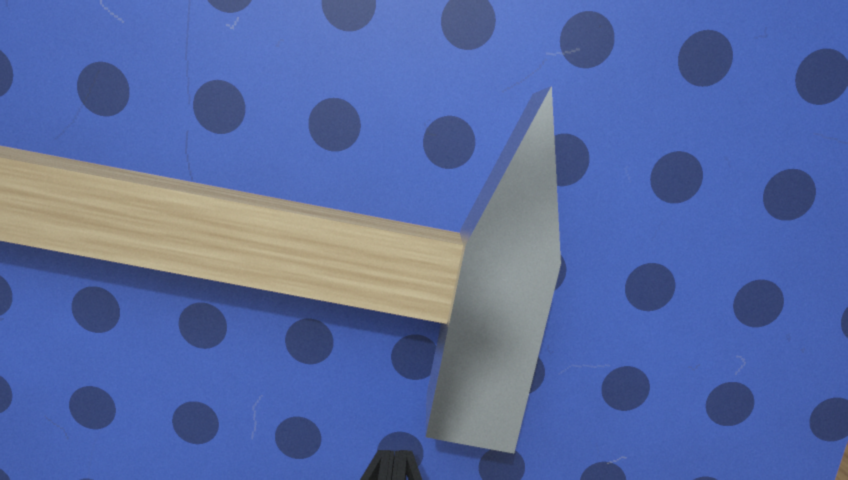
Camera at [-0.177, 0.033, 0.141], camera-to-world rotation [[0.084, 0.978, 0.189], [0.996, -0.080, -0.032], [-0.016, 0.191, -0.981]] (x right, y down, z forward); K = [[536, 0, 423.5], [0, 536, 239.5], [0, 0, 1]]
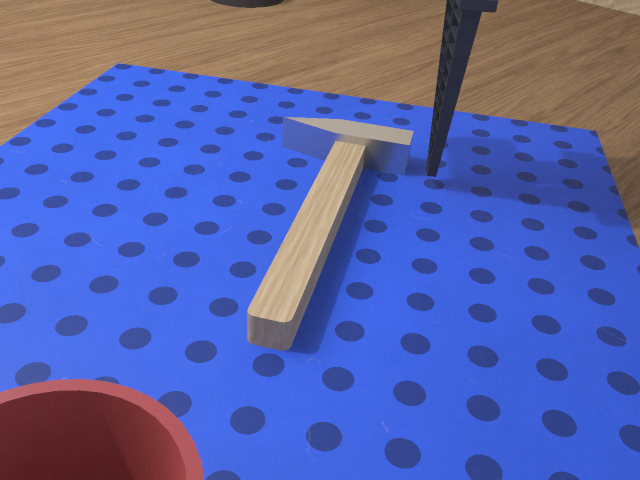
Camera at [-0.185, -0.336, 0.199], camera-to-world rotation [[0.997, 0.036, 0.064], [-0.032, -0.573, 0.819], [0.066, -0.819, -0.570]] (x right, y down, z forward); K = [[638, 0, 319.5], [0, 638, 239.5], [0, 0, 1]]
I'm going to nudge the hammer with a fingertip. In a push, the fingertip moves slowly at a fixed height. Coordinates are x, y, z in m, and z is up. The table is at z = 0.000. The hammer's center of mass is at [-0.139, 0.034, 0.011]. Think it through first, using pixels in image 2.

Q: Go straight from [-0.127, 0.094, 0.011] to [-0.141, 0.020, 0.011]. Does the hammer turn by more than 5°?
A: Center of mass: [353, 152]
Path: [363, 115] to [352, 162]
Looking along the push, its line passes 0.001 m left of the center of mass.
That leaves almost no lever to turn it.
Answer: No.
